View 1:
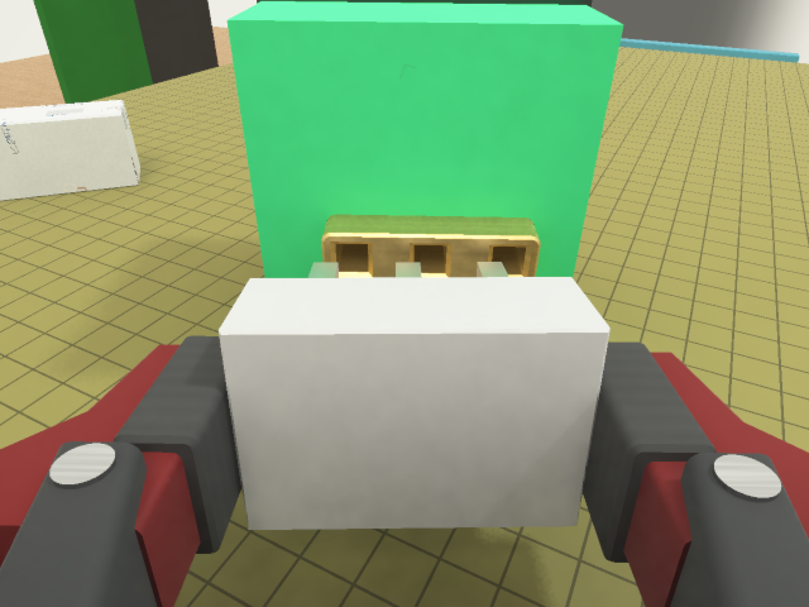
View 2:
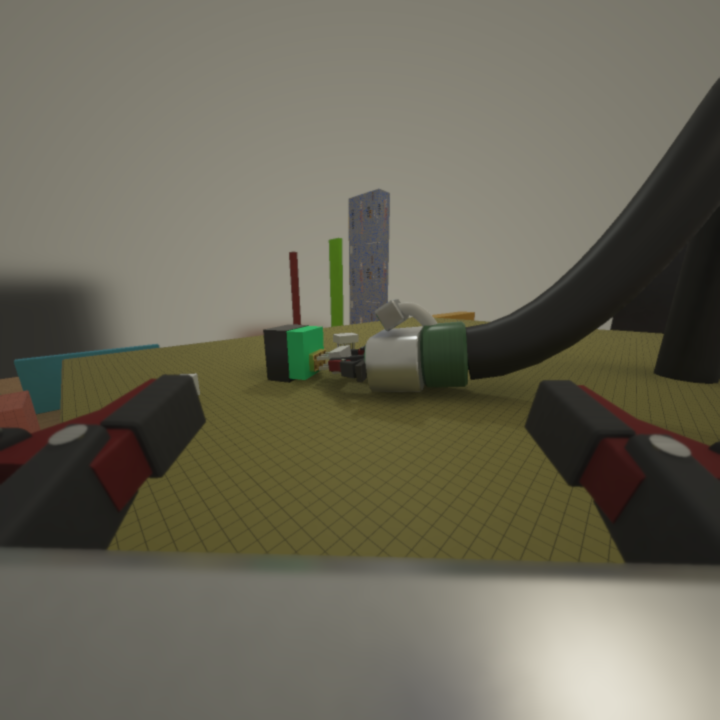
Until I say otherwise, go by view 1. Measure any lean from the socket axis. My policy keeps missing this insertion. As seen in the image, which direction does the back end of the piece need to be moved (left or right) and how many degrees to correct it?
Left, 2.3 degrees
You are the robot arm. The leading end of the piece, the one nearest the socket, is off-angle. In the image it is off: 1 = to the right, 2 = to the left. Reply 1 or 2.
2
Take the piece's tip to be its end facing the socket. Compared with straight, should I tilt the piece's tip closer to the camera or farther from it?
Closer to the camera.
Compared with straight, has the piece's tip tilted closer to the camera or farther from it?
Farther from the camera.
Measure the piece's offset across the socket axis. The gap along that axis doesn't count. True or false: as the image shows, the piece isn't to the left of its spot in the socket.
False
